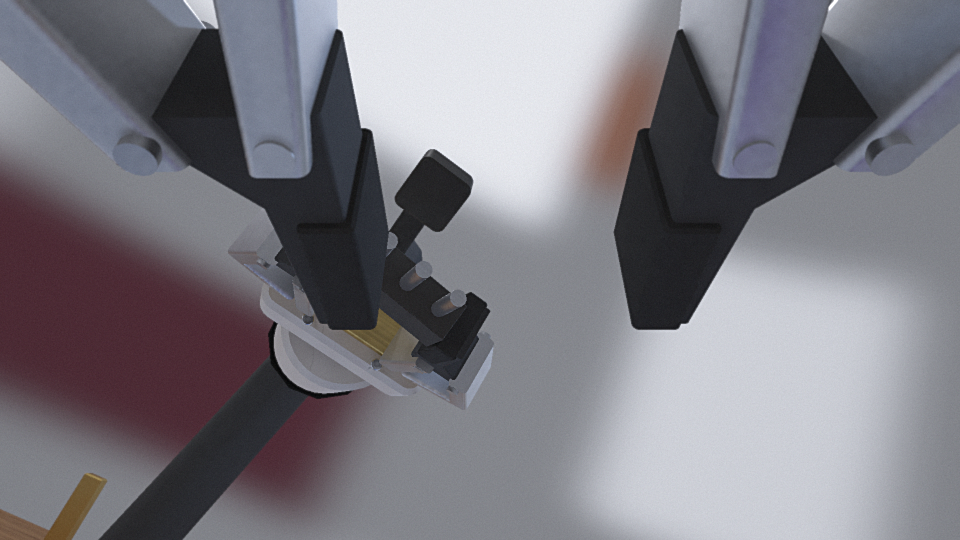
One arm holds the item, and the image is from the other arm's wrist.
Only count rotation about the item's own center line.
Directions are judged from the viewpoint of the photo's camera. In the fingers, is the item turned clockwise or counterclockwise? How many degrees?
5° clockwise
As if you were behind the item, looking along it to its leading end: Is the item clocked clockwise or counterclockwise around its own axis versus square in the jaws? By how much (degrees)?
5° counterclockwise
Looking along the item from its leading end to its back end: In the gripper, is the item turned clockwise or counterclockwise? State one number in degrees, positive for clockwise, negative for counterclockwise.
5
